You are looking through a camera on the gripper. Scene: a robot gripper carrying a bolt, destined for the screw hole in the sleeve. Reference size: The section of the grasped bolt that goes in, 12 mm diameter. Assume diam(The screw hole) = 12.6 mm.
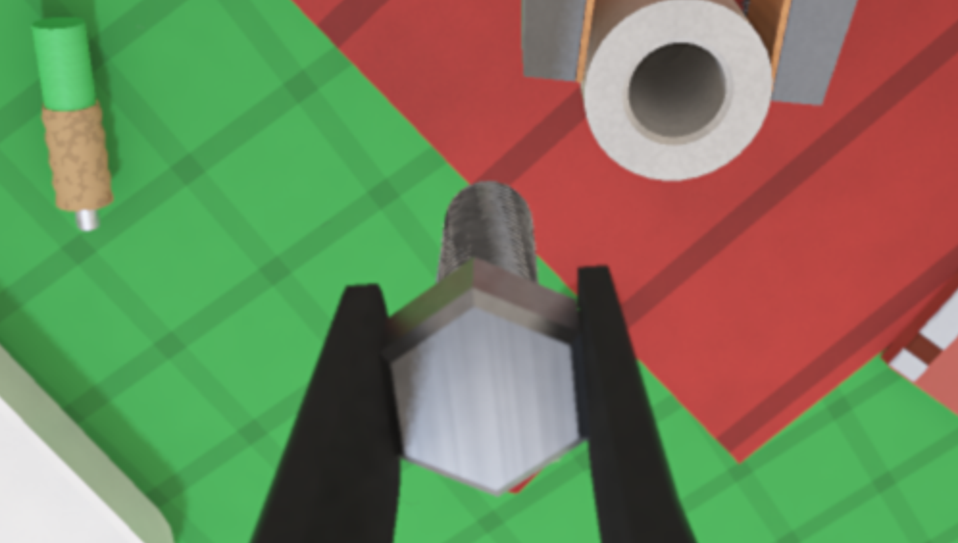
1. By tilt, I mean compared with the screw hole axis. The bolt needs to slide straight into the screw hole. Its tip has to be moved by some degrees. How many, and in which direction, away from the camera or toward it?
6 degrees, toward the camera.

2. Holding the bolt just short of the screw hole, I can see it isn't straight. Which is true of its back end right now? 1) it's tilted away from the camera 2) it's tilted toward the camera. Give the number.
2

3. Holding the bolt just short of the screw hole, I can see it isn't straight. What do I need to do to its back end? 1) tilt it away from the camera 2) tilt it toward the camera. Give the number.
1

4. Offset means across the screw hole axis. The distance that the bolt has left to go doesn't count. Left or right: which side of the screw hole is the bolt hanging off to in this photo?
left

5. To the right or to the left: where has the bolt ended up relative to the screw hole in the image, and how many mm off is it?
To the left, 27.0 mm

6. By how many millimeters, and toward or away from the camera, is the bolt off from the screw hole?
11.2 mm away from the camera.

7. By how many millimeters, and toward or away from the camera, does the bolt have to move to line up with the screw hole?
11.2 mm toward the camera.

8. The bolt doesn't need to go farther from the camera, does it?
No, it doesn't.
